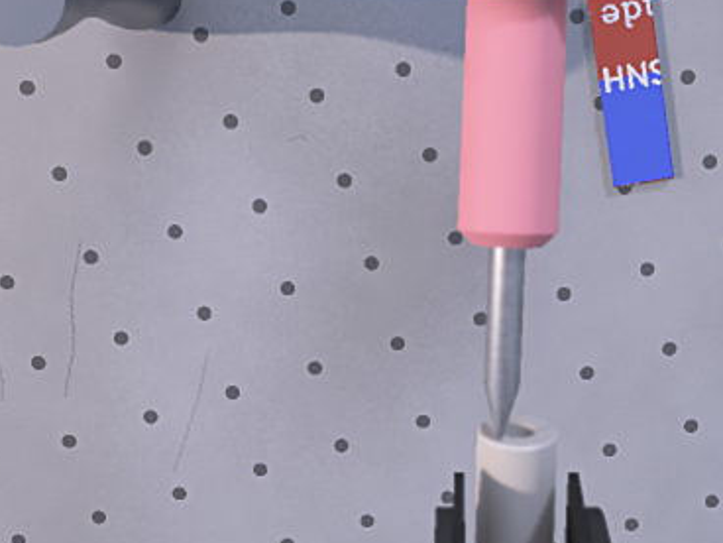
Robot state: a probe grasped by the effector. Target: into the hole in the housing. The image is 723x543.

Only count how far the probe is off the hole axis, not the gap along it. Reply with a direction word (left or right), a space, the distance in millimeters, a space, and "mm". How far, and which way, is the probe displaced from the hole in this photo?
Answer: left 2.4 mm
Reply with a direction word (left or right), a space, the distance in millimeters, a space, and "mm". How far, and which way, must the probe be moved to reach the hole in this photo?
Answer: right 2.4 mm
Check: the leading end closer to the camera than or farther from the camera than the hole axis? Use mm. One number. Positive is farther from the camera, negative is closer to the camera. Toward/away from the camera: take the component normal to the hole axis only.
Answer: -3.7
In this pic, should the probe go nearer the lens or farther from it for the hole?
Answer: Farther
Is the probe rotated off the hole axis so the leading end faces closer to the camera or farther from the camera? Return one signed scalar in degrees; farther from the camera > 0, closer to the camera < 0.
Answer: -9
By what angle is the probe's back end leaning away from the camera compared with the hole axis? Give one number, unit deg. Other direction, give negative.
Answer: 9
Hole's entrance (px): (517, 429)
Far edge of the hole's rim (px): (517, 422)
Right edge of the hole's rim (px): (536, 430)
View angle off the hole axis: 66 degrees
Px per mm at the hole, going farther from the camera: 3.1
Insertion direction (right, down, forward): [-0.02, 0.99, 0.14]
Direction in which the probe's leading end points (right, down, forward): [-0.04, 1.00, -0.01]
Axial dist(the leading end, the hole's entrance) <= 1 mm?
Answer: Yes
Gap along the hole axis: 0.2 mm
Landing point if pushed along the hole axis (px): (499, 440)
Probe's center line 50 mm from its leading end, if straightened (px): (509, 67)
